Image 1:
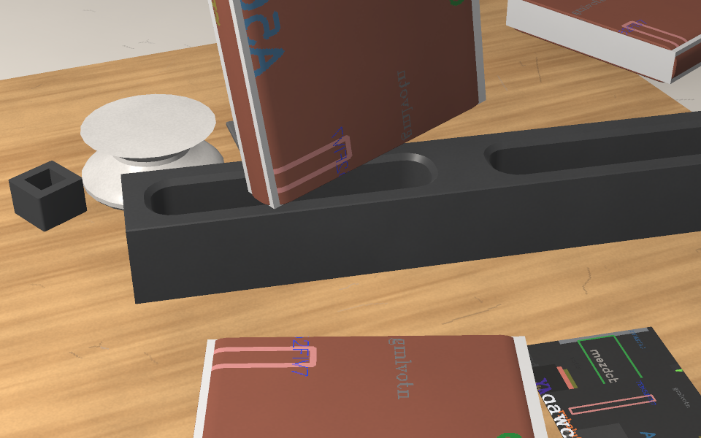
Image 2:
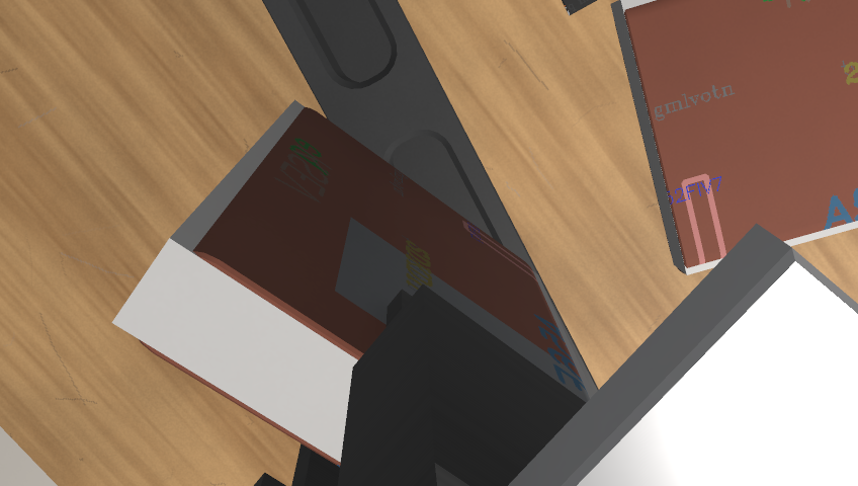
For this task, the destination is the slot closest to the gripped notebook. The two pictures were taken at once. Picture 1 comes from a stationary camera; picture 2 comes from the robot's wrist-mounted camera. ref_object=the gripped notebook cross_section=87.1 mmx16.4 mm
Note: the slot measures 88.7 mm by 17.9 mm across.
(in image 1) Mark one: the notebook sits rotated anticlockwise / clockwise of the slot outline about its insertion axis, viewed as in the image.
anticlockwise

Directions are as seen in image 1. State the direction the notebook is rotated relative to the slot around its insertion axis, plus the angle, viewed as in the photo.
counterclockwise, 25°

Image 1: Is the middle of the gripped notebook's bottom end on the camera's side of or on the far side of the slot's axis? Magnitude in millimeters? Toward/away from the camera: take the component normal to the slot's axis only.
Far side, 14 mm

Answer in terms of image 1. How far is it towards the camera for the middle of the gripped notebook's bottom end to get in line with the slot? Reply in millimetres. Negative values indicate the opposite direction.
14

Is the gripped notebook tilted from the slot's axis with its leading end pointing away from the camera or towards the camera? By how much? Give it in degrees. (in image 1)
Away, 1 deg

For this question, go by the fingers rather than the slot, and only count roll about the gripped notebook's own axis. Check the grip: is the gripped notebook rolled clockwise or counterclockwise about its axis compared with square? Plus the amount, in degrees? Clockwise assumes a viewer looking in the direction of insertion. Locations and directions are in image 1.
Counterclockwise, 2 deg

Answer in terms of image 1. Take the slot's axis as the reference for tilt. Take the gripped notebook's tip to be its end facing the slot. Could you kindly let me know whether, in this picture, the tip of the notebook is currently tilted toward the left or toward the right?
The tip is tilted toward the right.

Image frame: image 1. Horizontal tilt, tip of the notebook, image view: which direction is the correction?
Left
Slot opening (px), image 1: (293, 182)
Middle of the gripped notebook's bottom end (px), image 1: (370, 144)
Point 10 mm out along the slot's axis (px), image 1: (292, 154)
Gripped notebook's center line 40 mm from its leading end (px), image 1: (355, 30)
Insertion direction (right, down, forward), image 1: [0.00, 0.84, 0.55]
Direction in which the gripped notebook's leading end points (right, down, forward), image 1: [0.13, 0.82, 0.55]
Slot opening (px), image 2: (477, 273)
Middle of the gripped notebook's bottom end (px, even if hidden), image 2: (408, 211)
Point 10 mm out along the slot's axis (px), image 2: (478, 281)
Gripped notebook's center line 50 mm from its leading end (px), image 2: (409, 272)
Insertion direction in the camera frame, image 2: [0.02, -0.20, 0.98]
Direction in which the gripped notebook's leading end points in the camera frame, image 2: [-0.03, -0.32, 0.95]
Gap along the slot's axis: 6 mm
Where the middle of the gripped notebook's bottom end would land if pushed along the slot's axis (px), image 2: (408, 208)
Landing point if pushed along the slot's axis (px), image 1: (370, 159)

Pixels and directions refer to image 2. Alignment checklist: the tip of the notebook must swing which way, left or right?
right
